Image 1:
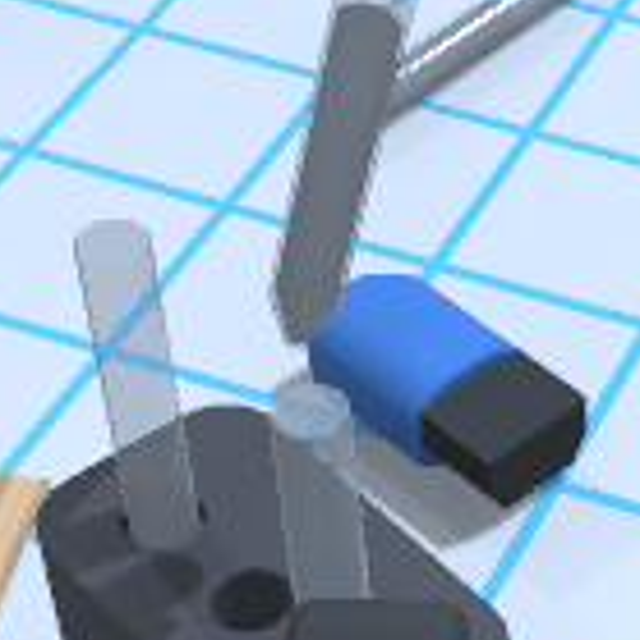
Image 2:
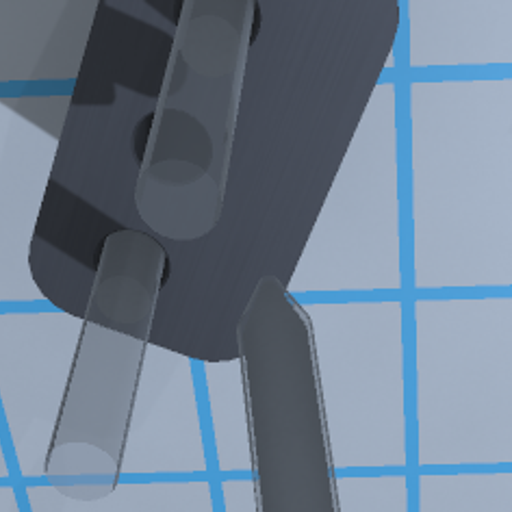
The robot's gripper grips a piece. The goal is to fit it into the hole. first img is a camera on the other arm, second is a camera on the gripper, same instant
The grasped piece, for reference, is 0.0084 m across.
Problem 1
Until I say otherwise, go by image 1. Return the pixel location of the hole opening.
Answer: [250, 599]
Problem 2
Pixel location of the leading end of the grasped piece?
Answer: [293, 344]
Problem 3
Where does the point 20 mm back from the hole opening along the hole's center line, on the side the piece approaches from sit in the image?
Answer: [233, 486]
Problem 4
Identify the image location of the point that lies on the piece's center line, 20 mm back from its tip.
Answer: [324, 214]
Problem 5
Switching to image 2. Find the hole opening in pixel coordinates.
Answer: [171, 147]
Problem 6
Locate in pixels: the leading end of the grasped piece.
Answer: [268, 282]
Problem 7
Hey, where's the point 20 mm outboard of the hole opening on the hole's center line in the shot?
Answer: [154, 225]
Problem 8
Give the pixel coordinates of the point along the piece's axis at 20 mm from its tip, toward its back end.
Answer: [285, 414]
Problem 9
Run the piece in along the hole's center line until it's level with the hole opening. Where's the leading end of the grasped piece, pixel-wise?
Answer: [282, 155]
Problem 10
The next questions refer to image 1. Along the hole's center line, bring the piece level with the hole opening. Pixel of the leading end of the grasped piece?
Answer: [316, 524]
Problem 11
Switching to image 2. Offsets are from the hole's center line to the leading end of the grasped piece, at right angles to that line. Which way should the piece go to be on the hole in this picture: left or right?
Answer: left
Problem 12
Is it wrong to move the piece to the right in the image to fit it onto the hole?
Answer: Yes
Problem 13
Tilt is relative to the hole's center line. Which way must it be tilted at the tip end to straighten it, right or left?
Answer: right
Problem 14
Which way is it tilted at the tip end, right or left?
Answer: left
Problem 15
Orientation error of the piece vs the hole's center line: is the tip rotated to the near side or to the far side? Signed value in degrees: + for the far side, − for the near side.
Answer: -10
